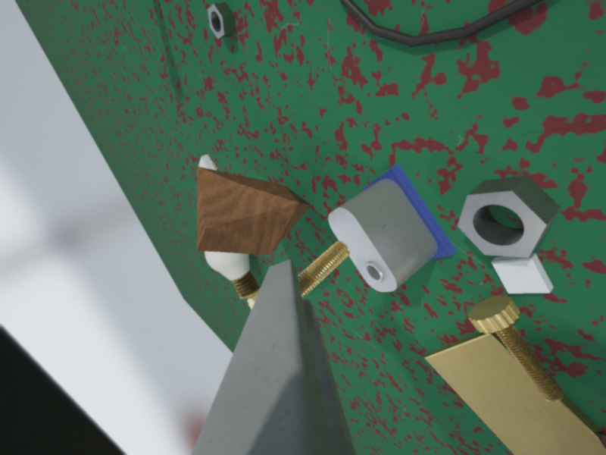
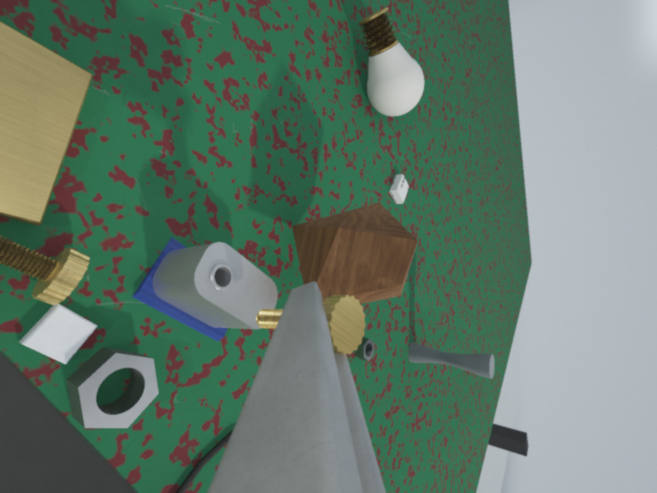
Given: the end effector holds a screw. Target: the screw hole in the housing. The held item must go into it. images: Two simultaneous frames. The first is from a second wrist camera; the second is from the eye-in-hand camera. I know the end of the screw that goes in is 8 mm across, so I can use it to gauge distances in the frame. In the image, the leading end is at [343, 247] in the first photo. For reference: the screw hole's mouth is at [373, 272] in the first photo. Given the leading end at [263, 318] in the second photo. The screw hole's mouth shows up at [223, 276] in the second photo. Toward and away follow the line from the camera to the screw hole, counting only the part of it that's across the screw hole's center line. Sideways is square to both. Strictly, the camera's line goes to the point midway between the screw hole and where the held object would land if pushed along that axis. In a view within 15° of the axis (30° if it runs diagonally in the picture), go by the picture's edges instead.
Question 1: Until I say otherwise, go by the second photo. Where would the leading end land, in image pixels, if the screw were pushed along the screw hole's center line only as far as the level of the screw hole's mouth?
[245, 317]
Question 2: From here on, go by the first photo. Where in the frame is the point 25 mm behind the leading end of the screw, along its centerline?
[302, 284]
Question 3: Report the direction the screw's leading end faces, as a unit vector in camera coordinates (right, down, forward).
[0.70, -0.55, 0.46]
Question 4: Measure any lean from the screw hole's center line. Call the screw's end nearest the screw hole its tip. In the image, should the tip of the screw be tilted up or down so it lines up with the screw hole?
down
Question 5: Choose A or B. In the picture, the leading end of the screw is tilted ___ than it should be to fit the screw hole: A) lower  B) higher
B
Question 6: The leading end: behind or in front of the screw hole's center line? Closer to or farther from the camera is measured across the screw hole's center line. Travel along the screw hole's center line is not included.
in front
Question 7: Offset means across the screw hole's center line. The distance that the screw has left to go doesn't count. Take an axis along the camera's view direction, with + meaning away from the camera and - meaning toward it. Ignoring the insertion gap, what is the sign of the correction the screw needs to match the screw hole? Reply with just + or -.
+
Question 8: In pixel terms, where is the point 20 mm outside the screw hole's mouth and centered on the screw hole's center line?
[342, 297]
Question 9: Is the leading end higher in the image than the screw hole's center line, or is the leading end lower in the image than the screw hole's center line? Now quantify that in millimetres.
higher, 17 mm
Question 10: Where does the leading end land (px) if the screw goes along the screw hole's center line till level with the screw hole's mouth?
[361, 234]
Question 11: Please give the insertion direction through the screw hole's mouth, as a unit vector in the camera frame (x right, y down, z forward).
[0.77, -0.50, 0.39]
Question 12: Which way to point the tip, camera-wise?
Toward the camera.
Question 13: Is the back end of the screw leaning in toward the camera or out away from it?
toward
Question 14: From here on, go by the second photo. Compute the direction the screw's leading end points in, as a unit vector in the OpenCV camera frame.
[-0.76, 0.09, 0.65]
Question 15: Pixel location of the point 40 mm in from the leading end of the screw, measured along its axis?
[337, 323]
